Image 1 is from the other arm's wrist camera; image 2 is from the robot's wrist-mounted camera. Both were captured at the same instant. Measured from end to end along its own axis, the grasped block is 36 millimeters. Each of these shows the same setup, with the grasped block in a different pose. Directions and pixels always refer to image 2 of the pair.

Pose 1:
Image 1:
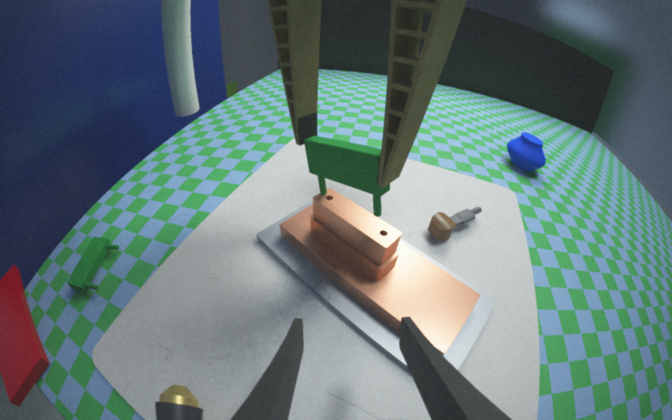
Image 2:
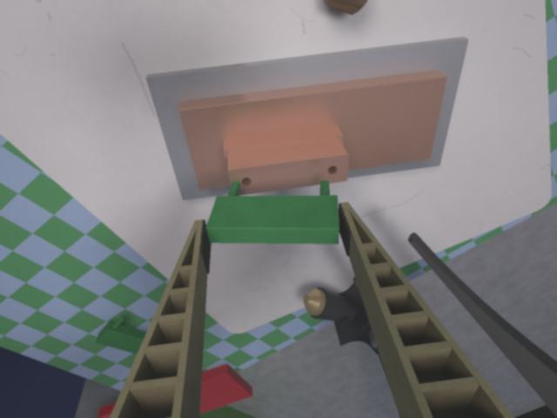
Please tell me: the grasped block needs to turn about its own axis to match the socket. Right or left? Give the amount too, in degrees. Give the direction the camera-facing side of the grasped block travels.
0°
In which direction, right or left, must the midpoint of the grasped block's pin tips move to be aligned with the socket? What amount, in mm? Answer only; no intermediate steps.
5 mm right
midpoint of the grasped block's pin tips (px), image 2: (279, 183)

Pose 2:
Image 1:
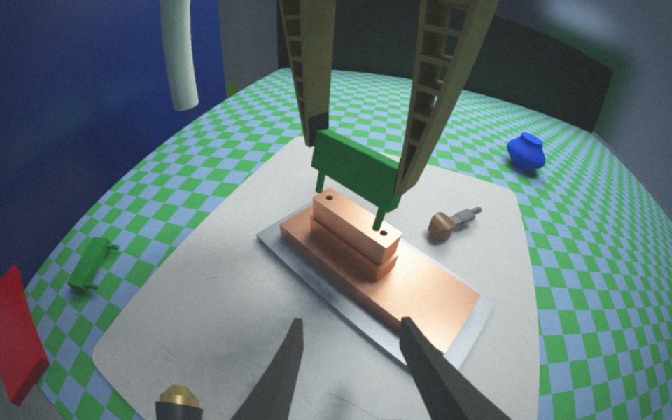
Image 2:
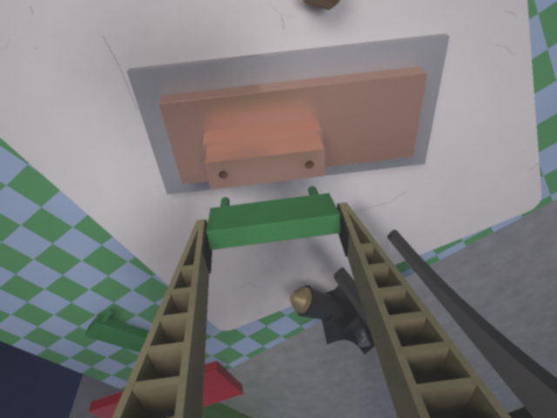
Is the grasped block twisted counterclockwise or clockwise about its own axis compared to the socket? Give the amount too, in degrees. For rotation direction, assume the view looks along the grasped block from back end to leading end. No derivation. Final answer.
0°
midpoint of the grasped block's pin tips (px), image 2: (268, 195)
